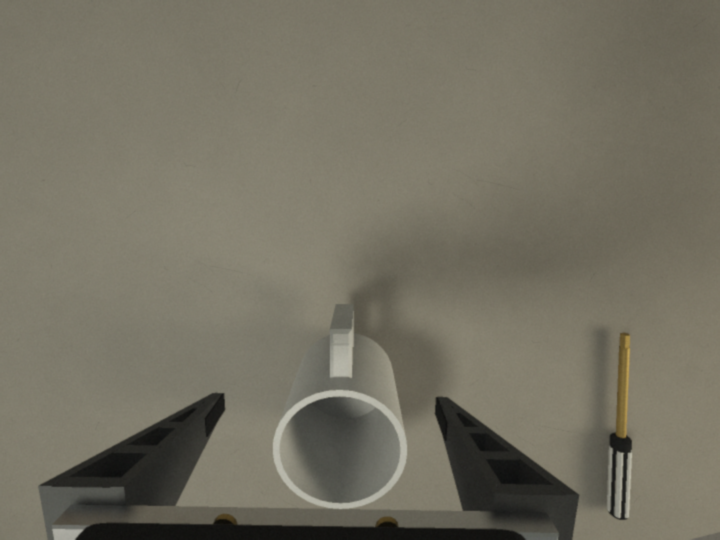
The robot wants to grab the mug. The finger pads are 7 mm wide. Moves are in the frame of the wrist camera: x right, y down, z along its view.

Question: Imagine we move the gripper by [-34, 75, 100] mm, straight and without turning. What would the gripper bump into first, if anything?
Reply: The mug

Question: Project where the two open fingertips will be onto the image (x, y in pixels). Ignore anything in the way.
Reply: [232, 456] and [353, 458]

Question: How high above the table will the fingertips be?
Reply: 38 mm
